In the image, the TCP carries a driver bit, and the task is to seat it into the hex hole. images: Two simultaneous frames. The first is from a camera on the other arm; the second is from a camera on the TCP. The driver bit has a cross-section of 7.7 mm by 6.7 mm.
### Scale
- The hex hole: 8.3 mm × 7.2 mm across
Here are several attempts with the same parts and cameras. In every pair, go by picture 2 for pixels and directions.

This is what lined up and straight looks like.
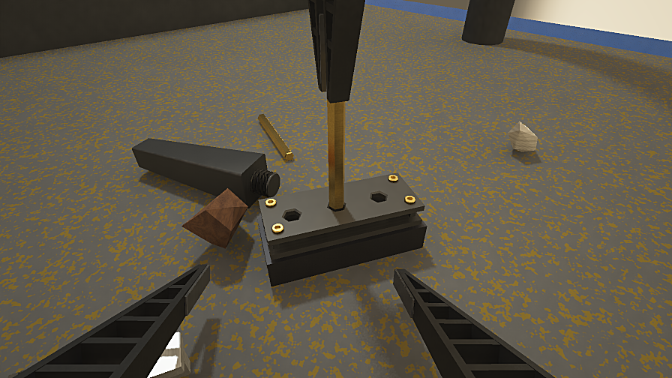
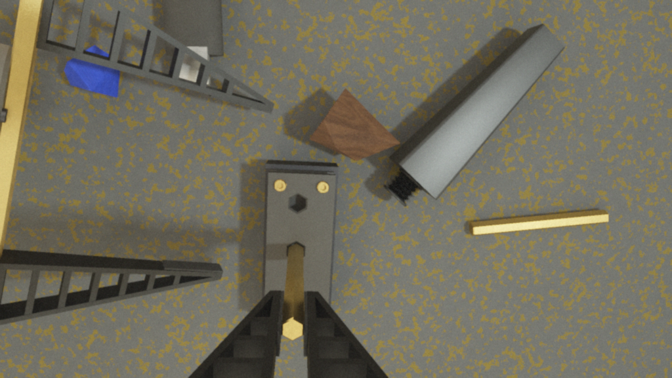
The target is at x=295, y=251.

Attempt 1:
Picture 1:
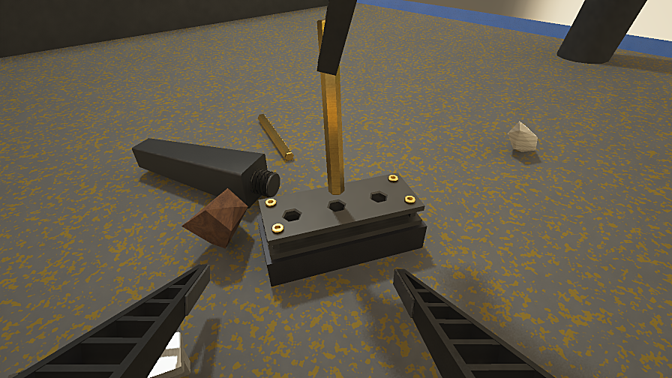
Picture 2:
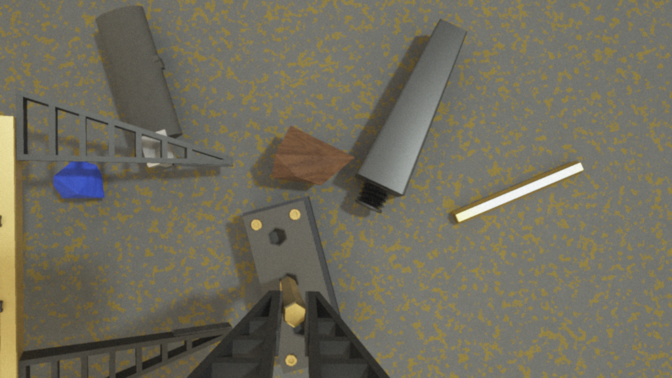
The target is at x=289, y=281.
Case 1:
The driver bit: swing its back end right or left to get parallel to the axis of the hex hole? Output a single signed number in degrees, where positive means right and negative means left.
-7
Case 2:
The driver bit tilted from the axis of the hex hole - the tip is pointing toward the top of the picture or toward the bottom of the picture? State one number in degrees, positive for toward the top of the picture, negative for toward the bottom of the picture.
-2
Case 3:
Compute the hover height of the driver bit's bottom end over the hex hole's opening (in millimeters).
8.4 mm

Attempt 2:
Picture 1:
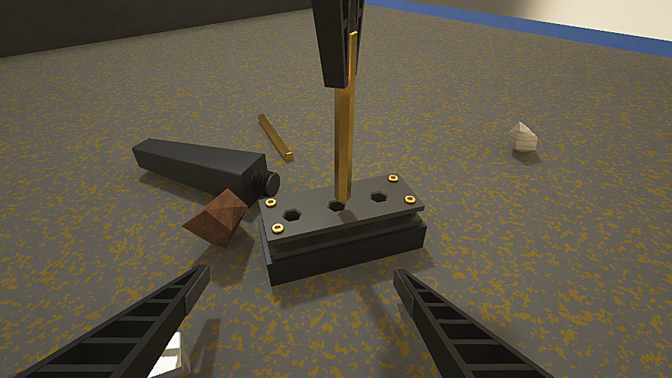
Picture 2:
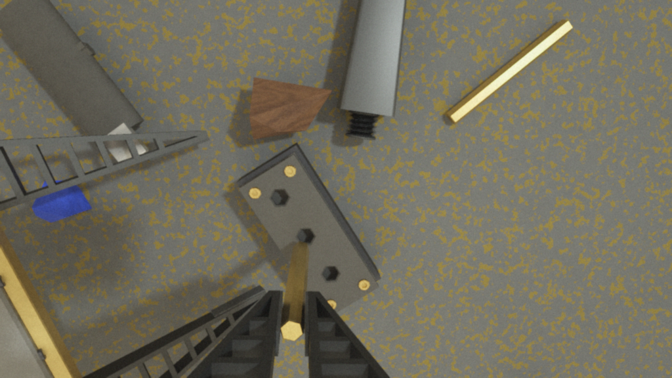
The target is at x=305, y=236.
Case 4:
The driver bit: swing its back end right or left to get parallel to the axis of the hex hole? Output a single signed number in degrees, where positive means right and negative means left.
1
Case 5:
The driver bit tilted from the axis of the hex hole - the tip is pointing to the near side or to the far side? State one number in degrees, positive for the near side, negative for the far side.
1
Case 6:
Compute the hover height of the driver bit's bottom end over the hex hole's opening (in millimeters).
6.9 mm

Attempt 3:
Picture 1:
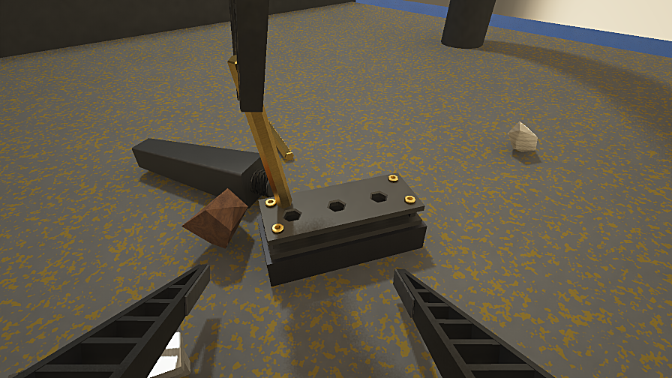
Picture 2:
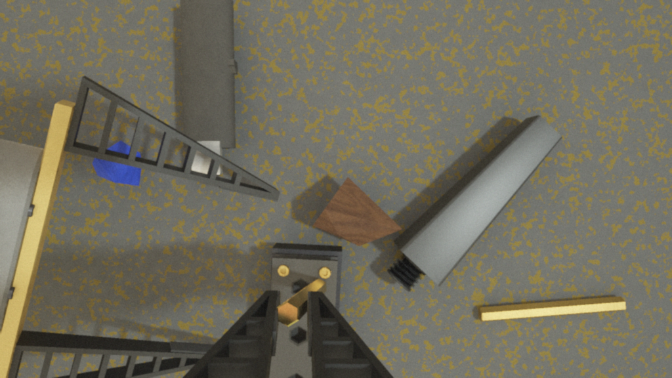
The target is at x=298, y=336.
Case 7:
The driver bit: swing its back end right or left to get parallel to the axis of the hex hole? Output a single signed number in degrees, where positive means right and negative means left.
7
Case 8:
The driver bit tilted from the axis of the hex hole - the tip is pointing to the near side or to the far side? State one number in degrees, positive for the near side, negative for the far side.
-8
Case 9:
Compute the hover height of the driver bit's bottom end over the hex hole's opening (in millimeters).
0.7 mm
